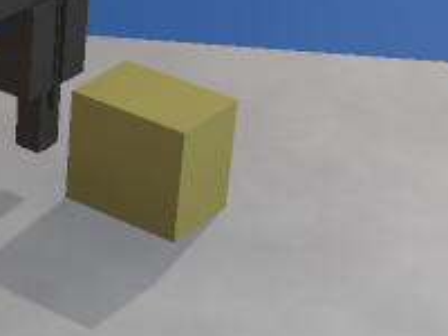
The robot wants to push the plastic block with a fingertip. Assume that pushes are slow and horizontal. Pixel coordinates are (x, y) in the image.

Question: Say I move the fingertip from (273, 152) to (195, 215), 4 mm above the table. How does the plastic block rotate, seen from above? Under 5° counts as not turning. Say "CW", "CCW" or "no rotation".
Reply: CW
